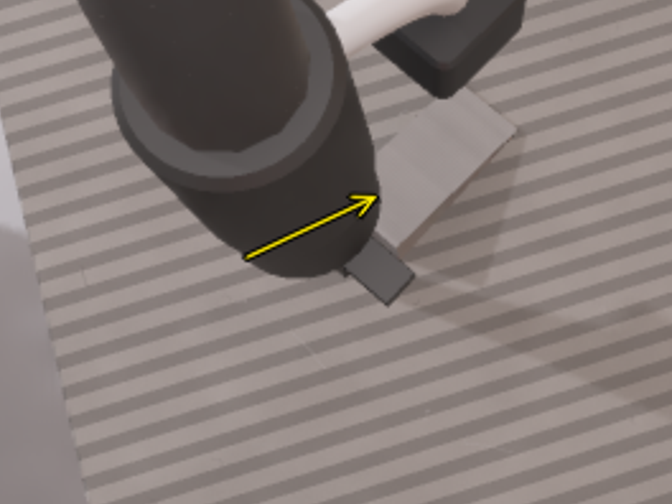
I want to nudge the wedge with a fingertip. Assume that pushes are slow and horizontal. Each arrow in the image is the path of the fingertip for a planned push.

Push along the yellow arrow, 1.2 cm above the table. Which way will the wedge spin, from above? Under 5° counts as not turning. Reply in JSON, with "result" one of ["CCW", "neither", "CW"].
{"result": "neither"}

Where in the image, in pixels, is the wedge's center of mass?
(412, 181)

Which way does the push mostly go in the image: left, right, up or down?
right
